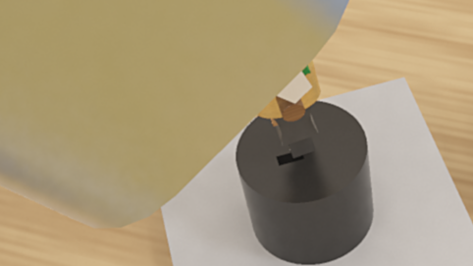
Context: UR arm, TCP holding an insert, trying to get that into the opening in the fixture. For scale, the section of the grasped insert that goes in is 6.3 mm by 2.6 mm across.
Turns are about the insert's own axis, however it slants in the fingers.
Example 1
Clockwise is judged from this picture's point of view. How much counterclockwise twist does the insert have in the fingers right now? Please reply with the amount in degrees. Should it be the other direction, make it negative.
-15
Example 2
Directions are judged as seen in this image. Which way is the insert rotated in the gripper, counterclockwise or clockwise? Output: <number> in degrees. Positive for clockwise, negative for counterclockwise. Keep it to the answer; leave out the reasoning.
15
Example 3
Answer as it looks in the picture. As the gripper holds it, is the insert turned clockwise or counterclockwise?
Clockwise
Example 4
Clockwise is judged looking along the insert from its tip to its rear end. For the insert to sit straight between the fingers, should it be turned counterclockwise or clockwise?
Clockwise
